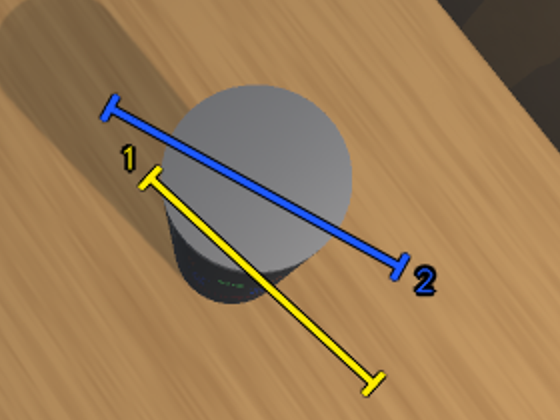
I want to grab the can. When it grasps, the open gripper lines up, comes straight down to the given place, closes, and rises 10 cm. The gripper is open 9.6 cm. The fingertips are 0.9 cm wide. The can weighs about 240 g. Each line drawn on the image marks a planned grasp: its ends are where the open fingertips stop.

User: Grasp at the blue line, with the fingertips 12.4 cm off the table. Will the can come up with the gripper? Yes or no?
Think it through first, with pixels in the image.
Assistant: Open fingertips: [110, 107] and [400, 267]
Way in: clear.
The fingers overlap it by 1.0 cm from their tips.
Width at the pads: 5.2 cm
Once gripped, the pads press on it head-on.
Weight: about 240 g
Center of mass: [240, 221], 0.1 cm horizontally from the middle of where it's gripped
The pads can hold that.
Answer: Yes
